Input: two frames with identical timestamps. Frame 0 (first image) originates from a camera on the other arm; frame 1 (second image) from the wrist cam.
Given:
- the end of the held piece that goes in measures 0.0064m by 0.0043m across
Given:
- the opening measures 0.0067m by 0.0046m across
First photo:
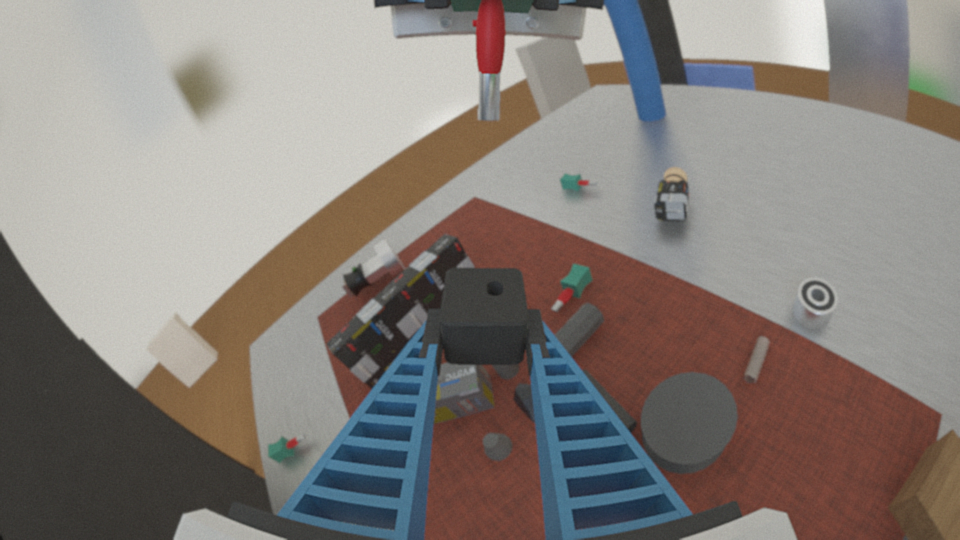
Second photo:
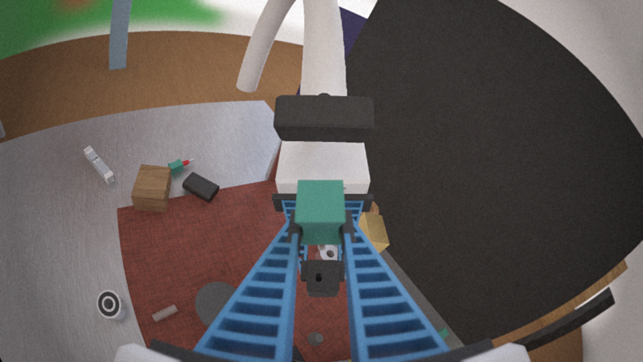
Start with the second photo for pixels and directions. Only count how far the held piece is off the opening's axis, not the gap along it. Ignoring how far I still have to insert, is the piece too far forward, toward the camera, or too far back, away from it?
It's too far back.
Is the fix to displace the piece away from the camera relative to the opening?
No
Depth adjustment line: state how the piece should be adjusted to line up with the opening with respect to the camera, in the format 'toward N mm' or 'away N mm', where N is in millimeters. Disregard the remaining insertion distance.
toward 2.7 mm
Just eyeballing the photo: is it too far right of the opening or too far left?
It's too far right.
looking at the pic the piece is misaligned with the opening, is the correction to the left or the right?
to the left
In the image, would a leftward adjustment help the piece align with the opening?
Yes
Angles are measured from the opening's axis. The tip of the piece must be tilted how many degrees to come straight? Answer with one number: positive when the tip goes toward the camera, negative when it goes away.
+8°
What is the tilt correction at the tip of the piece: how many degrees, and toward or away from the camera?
8° toward the camera
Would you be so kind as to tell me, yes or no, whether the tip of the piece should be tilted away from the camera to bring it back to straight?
No
